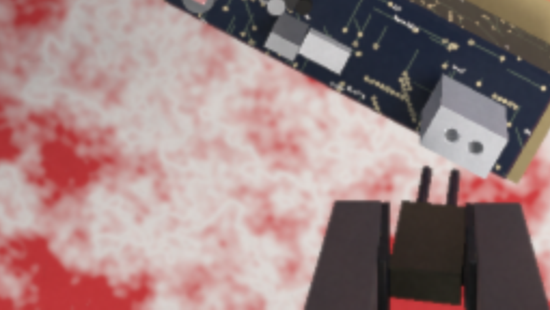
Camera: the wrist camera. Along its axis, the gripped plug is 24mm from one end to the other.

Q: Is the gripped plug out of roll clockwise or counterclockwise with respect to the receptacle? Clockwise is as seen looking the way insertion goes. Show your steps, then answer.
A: Across its tip, its midline runs from [422, 169] to [460, 173]
Matched to the receptacle, that would run from [424, 162] to [458, 180]
So it's rolled about 27° counterclockwise
So: counterclockwise
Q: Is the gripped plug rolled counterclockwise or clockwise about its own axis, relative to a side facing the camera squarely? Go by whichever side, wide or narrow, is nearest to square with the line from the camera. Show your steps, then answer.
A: Across its tip, its midline runs from [422, 169] to [460, 173]
Square to the camera, that would run from [422, 167] to [460, 175]
So it's rolled about 7° counterclockwise
So: counterclockwise
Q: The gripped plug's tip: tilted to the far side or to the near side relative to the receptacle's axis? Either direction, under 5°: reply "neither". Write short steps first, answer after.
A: If it were straight, the gripped plug would be seen about 35° from end-on
It's seen about 42° from end-on
Its rear end leans 42 - 35 = 7° to the far side, so its tip points to the near side
So: near side
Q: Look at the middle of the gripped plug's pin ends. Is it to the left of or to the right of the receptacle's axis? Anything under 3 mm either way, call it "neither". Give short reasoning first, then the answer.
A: Tip at [441, 171], receptacle at [463, 142]
Gap along the axis ≈ 8.8 mm
Pushed straight in, it lands at [442, 141]
Its miss has a component of 20.6 px left
Scale that way ≈ 5.25 px/mm
Offset = 20.6 / 5.25 = 3.9 mm
So: left
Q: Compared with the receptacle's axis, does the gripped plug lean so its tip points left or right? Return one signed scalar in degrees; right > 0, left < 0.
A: 4
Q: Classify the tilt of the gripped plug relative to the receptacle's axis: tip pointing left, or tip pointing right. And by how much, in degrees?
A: 4° right
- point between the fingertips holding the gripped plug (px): [427, 253]
